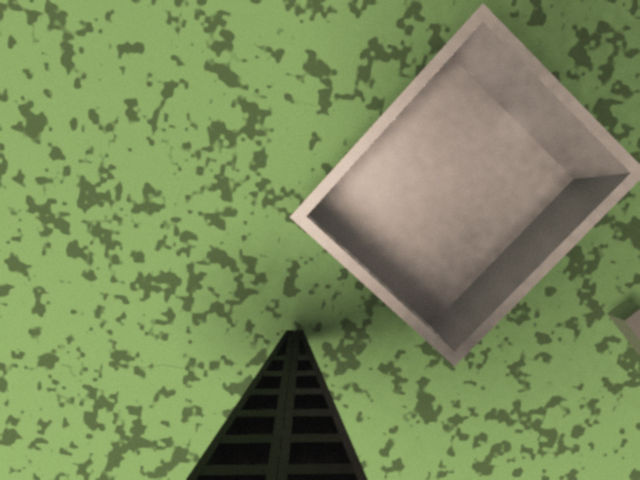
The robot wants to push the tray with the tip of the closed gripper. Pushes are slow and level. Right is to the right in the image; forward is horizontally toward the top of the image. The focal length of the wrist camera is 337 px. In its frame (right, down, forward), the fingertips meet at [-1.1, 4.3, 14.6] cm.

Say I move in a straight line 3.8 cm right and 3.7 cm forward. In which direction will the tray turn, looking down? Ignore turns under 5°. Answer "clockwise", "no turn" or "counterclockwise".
no turn

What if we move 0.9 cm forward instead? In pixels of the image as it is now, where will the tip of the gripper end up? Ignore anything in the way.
[294, 318]
